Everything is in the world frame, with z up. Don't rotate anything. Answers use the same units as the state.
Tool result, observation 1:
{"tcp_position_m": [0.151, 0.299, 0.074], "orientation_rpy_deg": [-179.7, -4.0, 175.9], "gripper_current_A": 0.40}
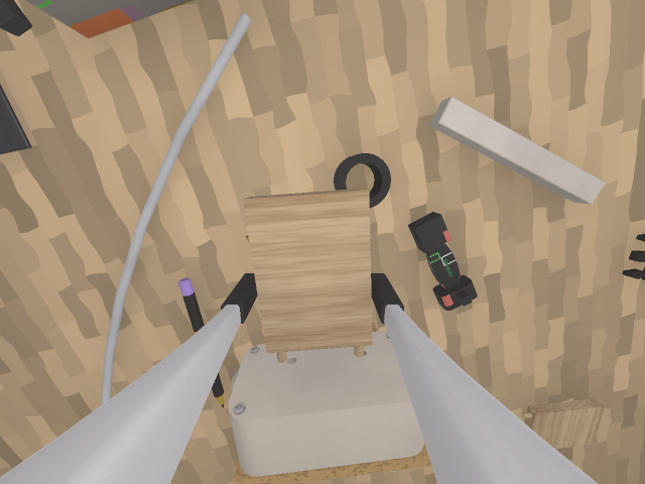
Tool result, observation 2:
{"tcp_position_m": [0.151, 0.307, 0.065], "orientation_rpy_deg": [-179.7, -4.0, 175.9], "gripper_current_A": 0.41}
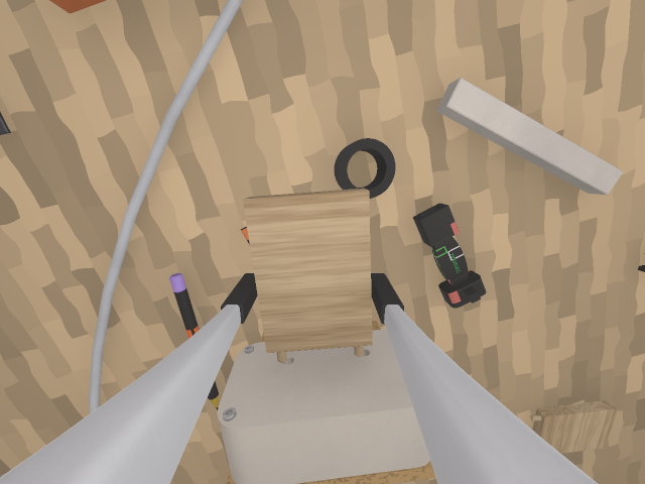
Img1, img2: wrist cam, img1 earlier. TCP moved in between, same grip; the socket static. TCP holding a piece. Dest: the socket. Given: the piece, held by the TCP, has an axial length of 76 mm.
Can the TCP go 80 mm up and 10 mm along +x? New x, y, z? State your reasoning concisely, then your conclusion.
Now at [0.151, 0.307, 0.065]
Move by [0.010, 0.000, 0.080]
x: 0.151 + 0.010 = 0.161
y: 0.307 + 0.000 = 0.307
z: 0.065 + 0.080 = 0.145
So: [0.161, 0.307, 0.145]

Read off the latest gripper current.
0.41 A
